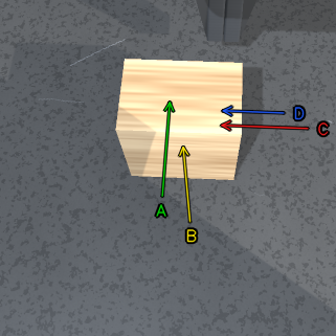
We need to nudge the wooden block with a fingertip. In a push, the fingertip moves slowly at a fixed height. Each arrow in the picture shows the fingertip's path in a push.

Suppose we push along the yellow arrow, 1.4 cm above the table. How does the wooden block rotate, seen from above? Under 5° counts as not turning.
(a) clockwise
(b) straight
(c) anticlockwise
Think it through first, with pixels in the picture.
The push goes from (190, 221) to (183, 146).
In the picture, it goes mostly up.
The center of mass is at (182, 123). Projected to the push's height, it's at (183, 131).
The push's line passes through the center of mass.
Pushing up, through the center of mass, slides it with almost no turn.
Answer: b
